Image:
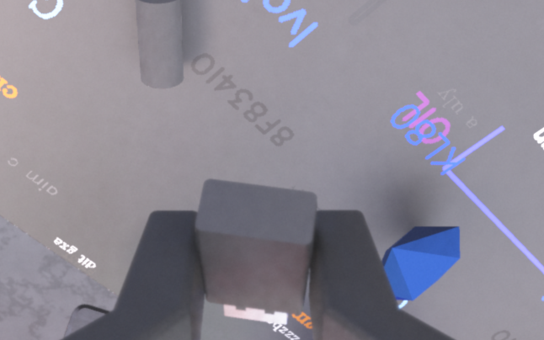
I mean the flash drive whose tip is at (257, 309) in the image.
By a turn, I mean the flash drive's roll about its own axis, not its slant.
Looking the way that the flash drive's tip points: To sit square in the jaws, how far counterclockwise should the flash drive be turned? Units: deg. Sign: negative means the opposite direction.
+8.6
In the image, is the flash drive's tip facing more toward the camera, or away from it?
away
